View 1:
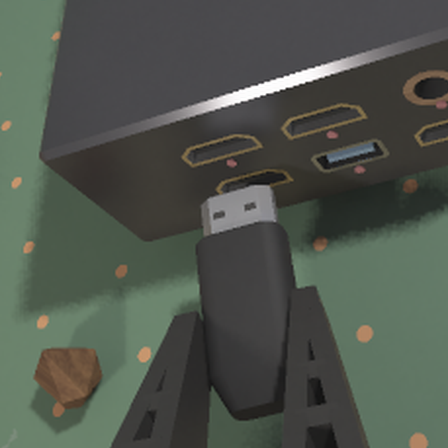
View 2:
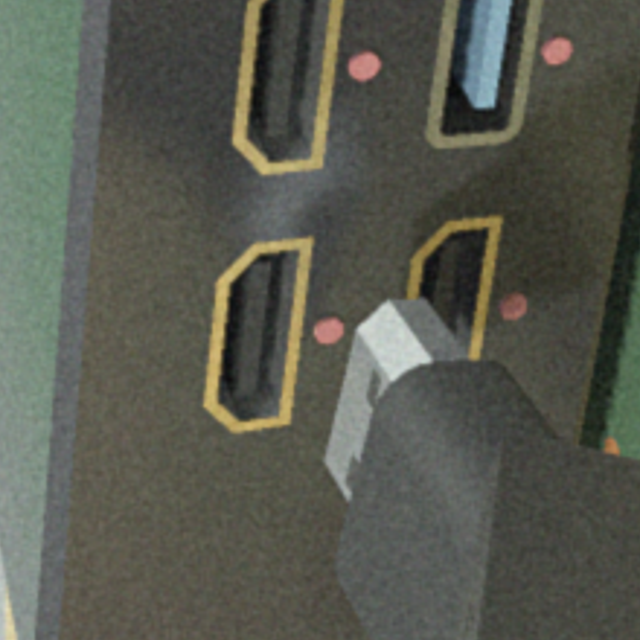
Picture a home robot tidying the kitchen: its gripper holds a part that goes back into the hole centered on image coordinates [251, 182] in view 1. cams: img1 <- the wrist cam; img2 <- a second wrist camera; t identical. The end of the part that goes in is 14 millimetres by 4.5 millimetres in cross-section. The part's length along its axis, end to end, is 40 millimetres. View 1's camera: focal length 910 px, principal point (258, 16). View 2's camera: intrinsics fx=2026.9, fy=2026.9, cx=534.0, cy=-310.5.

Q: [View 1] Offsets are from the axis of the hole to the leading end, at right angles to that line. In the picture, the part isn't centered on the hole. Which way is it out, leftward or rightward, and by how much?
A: Leftward, 3.2 mm

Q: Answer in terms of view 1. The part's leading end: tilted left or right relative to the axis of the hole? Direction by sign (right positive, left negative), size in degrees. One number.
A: -7

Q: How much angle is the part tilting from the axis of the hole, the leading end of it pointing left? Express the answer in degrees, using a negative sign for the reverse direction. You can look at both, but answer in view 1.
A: 7

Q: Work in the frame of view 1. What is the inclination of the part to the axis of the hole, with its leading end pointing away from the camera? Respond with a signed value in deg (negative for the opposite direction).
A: -1

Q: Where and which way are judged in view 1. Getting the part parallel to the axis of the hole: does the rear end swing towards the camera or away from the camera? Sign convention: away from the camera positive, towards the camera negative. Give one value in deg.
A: -1

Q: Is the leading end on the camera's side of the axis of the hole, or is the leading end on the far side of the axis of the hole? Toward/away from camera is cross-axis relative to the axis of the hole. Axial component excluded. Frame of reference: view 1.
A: Camera's side

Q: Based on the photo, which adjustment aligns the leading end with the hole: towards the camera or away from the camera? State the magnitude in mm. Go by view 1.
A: 7.3 mm away

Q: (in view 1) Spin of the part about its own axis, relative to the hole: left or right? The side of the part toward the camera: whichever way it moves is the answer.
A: Right
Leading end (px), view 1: (235, 195)
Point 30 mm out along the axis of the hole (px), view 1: (253, 326)
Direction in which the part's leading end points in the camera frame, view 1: [-0.14, -0.76, 0.64]
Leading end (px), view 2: (369, 391)
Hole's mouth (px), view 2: (445, 313)
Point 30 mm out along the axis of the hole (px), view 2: (611, 637)
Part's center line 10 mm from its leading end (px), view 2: (429, 483)
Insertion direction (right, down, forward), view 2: [-0.36, -0.37, 0.85]
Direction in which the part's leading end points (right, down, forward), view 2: [-0.44, -0.28, 0.85]
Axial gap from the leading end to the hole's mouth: 7.3 mm
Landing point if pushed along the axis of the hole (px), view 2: (338, 321)
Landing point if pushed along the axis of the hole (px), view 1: (235, 163)

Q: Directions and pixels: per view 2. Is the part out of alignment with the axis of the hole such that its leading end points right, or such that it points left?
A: Left

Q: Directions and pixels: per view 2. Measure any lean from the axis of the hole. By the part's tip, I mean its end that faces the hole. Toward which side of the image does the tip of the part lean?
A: Left
